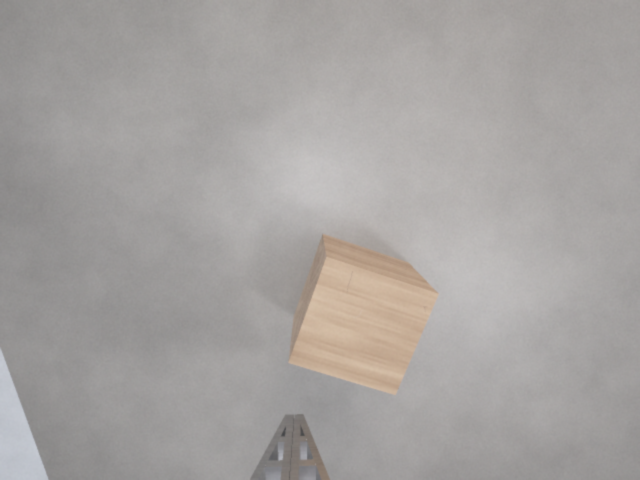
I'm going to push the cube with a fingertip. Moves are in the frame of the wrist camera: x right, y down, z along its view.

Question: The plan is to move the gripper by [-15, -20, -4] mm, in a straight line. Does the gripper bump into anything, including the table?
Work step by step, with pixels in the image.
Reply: Path of the gripper's tip: [294, 422] to [261, 383]
Height above the table: 45 mm to 44 mm
Nothing is in the way.
Answer: No.

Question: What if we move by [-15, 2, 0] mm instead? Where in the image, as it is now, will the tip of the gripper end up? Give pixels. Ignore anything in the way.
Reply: [262, 426]

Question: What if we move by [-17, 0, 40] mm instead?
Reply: [270, 389]

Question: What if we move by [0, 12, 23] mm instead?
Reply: [297, 423]

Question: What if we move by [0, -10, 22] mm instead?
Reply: [297, 383]

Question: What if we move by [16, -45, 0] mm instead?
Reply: [328, 326]
